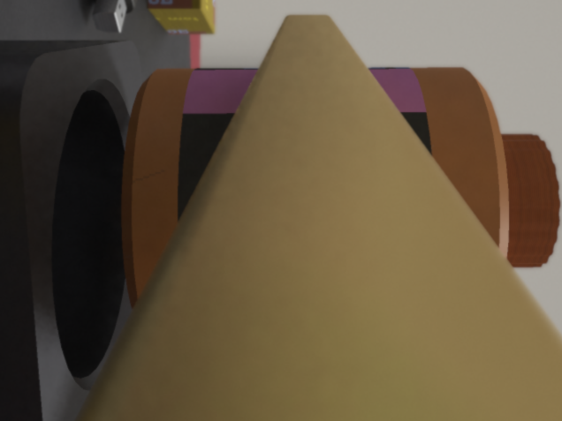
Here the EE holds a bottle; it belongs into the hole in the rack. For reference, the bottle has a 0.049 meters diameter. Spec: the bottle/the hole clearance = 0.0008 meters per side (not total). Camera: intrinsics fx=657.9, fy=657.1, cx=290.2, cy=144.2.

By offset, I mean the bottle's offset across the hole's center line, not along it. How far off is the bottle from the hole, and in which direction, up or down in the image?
5 mm up
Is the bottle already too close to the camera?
No
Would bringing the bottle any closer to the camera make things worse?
No
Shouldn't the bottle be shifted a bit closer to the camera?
Yes
